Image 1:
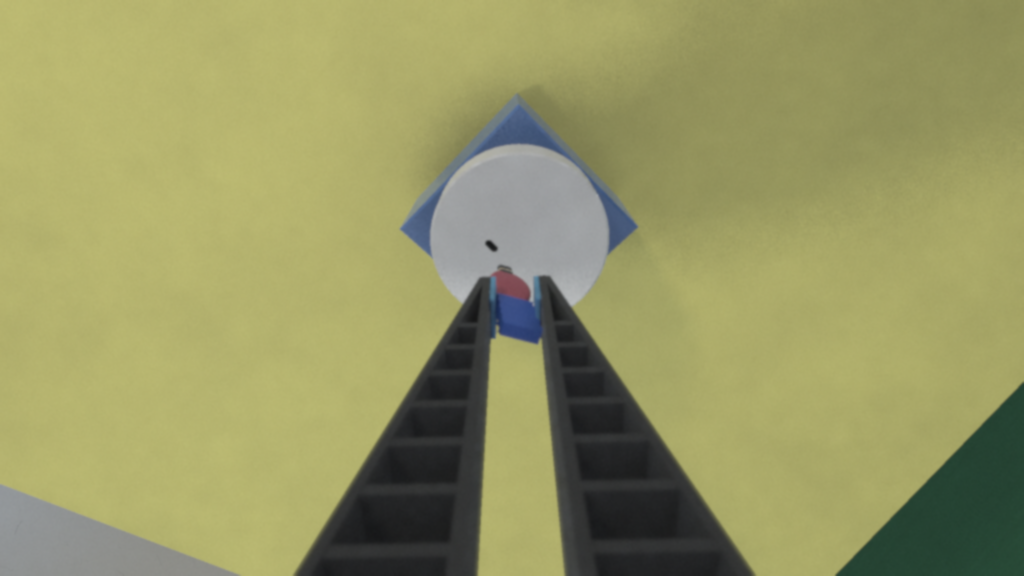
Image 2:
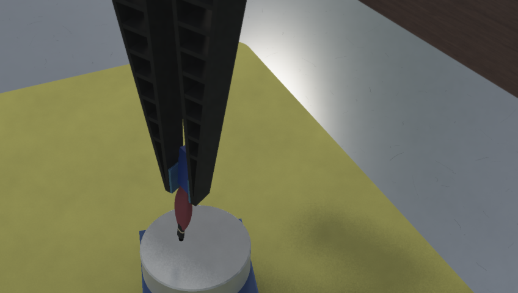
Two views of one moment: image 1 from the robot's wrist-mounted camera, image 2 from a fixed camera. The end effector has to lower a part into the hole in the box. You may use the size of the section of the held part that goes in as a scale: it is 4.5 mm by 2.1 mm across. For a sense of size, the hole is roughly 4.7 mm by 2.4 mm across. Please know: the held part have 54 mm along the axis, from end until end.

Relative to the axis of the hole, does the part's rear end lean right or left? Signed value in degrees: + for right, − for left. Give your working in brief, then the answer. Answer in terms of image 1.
Tip at [504, 268]
50 mm back along its center line: [519, 327]
If it were straight, that would be at [502, 345]
The difference has a component of 15.7 px right
At about 4.48 px/mm, that's 15.7 / 4.48 = 3.5 mm
Its rear end leans asin(3.5 / 50) = 4° that way, so its tip points left
Final answer: +4

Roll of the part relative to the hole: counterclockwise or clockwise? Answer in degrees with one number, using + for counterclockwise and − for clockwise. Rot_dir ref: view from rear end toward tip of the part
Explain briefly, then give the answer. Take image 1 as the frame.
Across its tip, its midline runs from [497, 266] to [511, 270]
Matched to the hole, that would run from [499, 263] to [509, 273]
So it's rolled about 28° counterclockwise
Final answer: +28

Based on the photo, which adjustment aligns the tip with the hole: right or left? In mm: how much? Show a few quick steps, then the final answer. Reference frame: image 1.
Tip at [504, 268], hole at [491, 245]
Gap along the axis ≈ 8.2 mm
Pushed straight in, it lands at [504, 259]
Its miss has a component of 13.9 px right
Scale that way ≈ 3.23 px/mm
Offset = 13.9 / 3.23 = 4.3 mm
Final answer: left, 4.3 mm

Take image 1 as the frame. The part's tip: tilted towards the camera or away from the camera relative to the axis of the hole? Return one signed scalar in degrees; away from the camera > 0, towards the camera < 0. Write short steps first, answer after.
If it were straight, the part would be seen about 20° from end-on
It's seen about 16° from end-on
Its rear end leans 20 - 16 = 4° towards the camera, so its tip points away from the camera
Final answer: +4

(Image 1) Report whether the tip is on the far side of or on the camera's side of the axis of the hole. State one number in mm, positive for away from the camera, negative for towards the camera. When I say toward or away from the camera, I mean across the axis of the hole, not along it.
+4.3

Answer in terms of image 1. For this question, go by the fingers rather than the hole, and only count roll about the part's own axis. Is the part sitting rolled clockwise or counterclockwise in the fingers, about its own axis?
clockwise
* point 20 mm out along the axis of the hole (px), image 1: [489, 268]
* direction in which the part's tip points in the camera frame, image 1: [-0.08, -0.29, 0.96]
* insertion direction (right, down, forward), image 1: [0.00, -0.37, 0.93]
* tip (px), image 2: [180, 236]
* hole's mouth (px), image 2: [181, 237]
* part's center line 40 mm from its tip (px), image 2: [186, 175]
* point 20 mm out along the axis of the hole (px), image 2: [178, 210]
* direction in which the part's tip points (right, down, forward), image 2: [-0.14, 0.77, 0.62]
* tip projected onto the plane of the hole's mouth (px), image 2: [181, 247]

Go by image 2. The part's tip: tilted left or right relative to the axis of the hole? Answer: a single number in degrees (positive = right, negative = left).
-6

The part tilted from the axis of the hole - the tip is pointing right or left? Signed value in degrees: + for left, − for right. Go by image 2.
+6
